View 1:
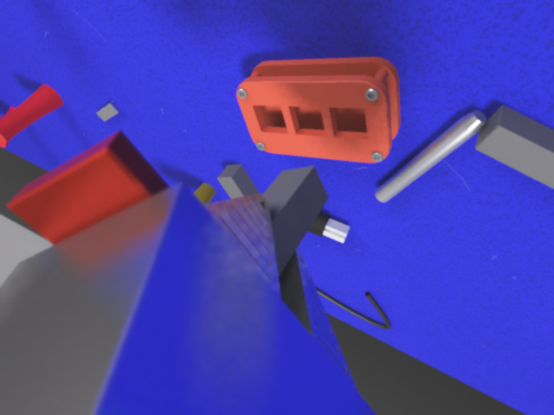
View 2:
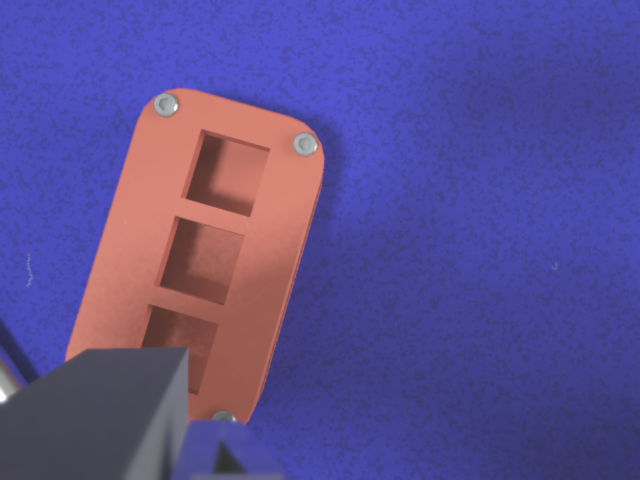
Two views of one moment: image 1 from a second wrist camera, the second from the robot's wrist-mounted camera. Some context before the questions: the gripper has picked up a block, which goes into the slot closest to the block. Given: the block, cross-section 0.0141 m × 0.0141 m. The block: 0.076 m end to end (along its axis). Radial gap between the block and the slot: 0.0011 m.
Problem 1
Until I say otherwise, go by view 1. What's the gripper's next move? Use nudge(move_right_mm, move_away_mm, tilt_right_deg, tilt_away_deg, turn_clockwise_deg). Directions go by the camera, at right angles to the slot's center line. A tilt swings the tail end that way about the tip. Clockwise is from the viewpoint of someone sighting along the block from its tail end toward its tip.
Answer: nudge(3.1, 5.3, 4, 7, 16)
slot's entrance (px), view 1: (348, 123)
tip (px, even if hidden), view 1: (306, 183)
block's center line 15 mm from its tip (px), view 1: (287, 208)
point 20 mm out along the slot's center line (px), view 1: (332, 151)
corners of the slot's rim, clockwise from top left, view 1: (328, 107), (364, 108), (367, 139), (334, 137)
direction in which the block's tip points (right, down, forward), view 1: [0.48, -0.60, 0.64]
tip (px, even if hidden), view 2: (138, 396)
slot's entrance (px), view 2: (172, 349)
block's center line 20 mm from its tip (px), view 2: (111, 436)
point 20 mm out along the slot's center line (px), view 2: (147, 360)
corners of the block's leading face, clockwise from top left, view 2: (91, 351), (185, 349), (184, 440), (90, 444)
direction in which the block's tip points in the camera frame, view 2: [-0.14, 0.02, 0.99]
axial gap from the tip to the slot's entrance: 46 mm
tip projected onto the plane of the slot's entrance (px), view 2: (199, 357)
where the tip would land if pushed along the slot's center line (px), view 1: (347, 112)
